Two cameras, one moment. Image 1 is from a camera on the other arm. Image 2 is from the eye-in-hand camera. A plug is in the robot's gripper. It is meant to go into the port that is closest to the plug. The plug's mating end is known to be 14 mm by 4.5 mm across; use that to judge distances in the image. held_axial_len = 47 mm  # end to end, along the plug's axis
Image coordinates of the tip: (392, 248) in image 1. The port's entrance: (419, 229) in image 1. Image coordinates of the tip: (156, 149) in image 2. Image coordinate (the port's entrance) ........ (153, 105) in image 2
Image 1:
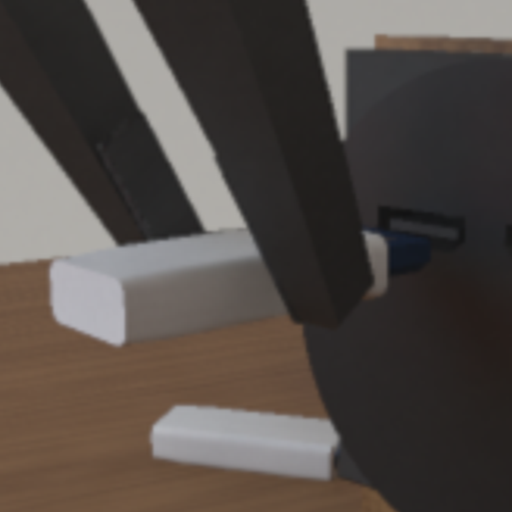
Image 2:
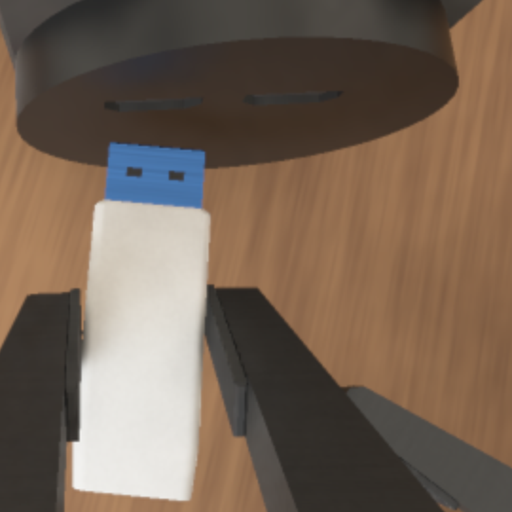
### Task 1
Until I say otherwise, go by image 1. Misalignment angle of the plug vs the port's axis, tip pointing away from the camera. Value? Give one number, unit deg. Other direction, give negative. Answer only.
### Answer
-7.8
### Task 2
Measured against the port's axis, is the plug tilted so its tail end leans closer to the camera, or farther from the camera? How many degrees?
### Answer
7.8 degrees farther
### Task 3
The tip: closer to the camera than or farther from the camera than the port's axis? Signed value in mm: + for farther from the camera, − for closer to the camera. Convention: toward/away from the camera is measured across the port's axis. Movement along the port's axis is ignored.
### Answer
0.4
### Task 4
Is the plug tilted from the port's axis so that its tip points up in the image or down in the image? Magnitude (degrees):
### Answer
2.2 degrees down
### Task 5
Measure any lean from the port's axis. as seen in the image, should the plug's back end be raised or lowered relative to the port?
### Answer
it should be lowered.
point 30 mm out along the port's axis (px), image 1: (272, 260)
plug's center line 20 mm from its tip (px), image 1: (277, 267)
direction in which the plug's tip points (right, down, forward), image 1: [0.83, -0.20, 0.52]
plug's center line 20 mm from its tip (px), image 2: (146, 285)
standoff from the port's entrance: 6.4 mm
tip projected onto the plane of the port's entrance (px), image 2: (153, 108)
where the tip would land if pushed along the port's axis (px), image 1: (420, 242)
